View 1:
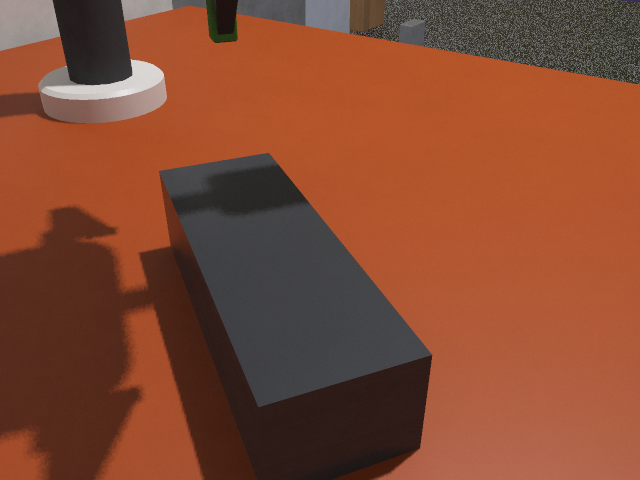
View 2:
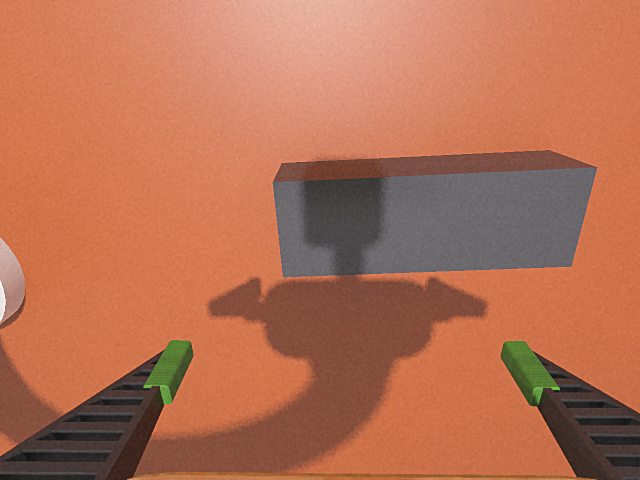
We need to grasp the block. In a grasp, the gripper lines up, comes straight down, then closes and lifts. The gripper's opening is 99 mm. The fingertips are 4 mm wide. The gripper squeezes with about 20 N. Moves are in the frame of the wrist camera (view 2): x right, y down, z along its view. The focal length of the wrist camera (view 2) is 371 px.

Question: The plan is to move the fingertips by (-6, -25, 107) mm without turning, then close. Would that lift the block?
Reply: No.

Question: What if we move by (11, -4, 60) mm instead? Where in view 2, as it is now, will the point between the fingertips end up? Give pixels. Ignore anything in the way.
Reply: (359, 304)

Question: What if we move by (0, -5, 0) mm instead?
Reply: (345, 334)

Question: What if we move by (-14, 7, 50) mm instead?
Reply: (307, 332)

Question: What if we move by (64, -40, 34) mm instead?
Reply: (495, 227)
